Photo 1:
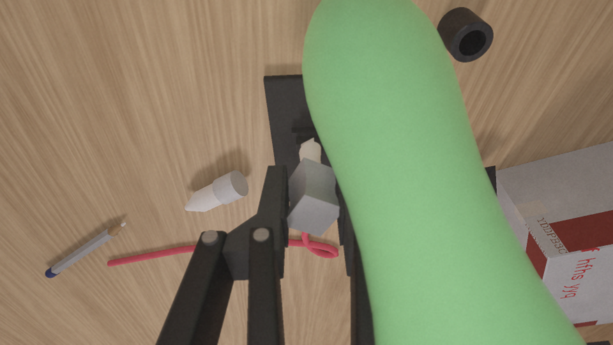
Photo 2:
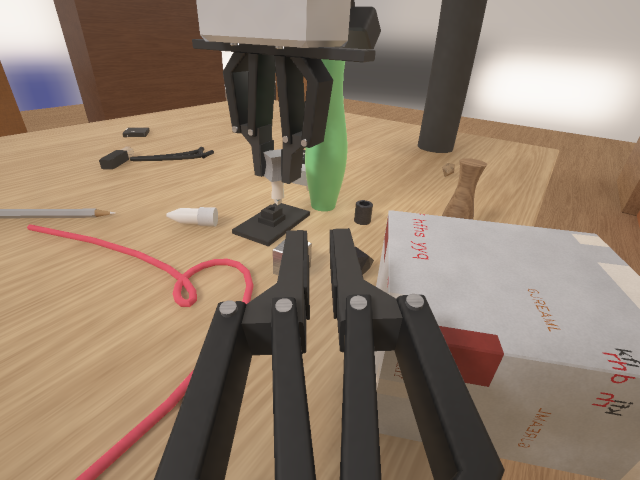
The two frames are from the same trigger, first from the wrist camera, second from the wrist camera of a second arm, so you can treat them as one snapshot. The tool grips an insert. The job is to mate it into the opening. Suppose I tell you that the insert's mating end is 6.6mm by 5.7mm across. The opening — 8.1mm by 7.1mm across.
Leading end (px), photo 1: (309, 143)
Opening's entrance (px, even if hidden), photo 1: (309, 155)
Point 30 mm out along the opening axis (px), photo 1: (310, 203)
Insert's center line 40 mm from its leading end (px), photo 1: (312, 213)
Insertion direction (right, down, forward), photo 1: [-0.02, -0.68, 0.73]
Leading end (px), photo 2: (278, 203)
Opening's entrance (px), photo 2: (271, 208)
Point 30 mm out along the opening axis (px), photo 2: (270, 173)
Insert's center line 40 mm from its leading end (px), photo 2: (277, 155)
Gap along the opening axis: 1.6 mm
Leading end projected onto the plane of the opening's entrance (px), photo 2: (278, 205)
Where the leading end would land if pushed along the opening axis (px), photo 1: (309, 141)
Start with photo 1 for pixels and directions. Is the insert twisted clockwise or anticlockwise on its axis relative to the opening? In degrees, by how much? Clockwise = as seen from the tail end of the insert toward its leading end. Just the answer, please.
Clockwise, 30°
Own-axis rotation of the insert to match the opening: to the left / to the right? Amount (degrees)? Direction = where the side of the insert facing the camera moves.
Left, 30°
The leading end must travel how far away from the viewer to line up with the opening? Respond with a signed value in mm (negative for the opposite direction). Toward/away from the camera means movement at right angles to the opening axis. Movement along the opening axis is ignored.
8.3
